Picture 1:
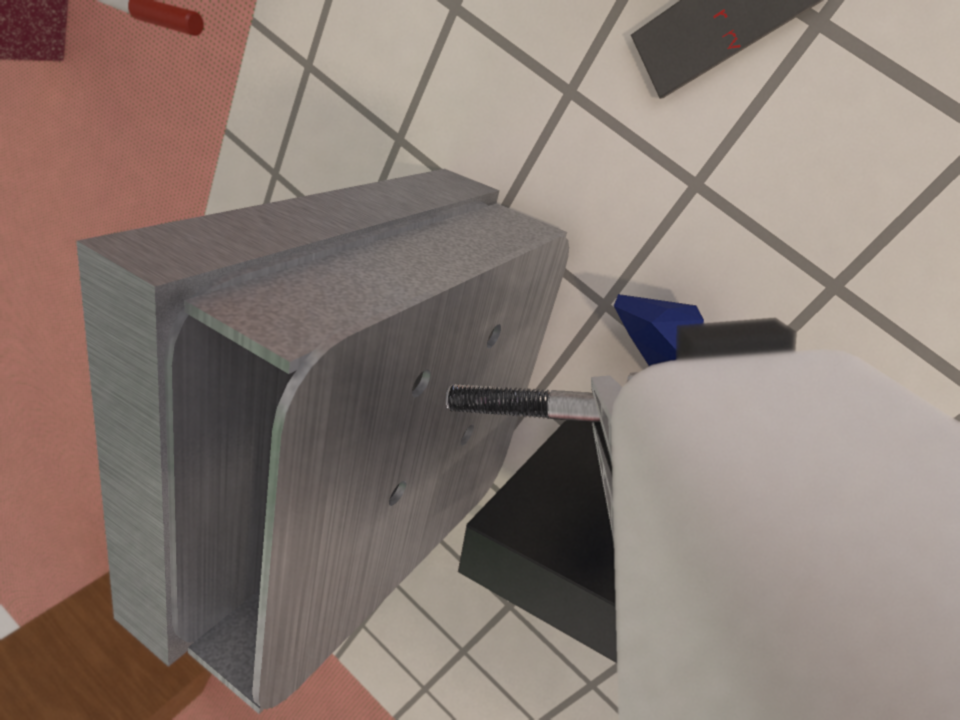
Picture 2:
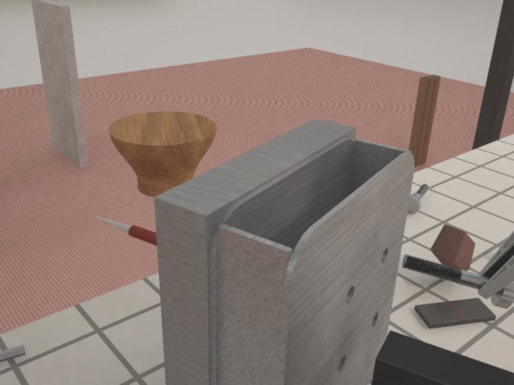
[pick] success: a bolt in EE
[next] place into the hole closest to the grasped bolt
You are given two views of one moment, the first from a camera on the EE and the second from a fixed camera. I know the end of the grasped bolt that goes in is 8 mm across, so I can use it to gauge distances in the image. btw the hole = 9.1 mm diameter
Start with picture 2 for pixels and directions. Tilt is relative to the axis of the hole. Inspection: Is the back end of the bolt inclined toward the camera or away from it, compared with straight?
The back end is inclined 23° away from the camera.
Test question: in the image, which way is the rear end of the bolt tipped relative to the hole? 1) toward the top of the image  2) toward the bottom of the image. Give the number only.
1
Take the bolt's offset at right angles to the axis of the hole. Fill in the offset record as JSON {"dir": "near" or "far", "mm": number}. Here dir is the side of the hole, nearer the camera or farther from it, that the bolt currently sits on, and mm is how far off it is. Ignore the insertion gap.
{"dir": "far", "mm": 1}
